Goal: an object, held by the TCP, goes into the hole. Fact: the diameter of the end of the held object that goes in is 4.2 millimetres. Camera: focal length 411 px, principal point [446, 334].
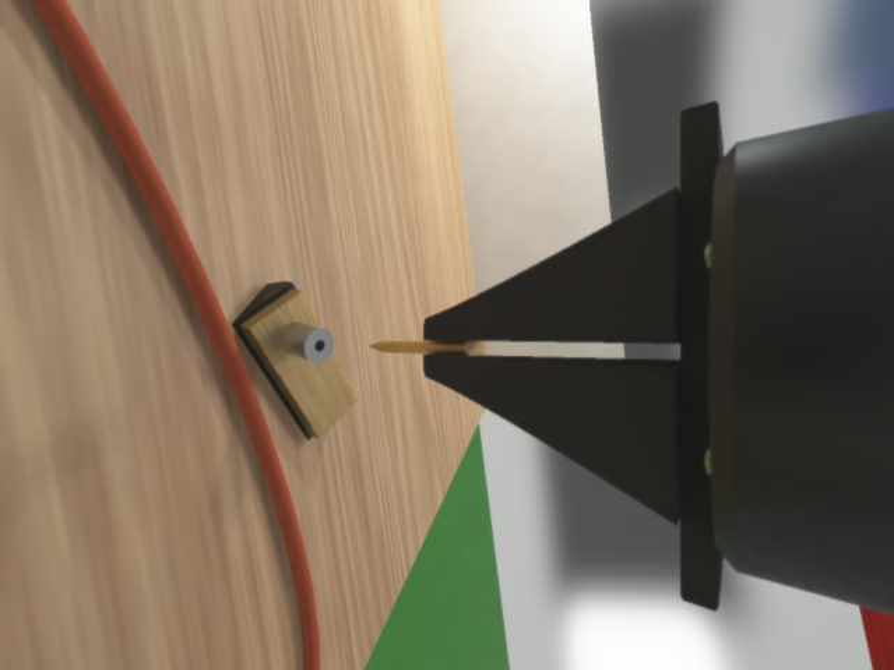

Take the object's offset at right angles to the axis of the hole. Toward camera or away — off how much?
2.6 mm toward the camera.
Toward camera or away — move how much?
2.6 mm away from the camera.
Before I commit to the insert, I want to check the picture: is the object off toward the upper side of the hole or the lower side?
It's off toward the upper side in the picture.
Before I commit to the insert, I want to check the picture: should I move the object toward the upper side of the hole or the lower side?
Move it toward the lower side in the picture.
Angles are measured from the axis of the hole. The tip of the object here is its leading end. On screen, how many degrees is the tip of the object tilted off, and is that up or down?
10°, down
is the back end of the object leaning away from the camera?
no
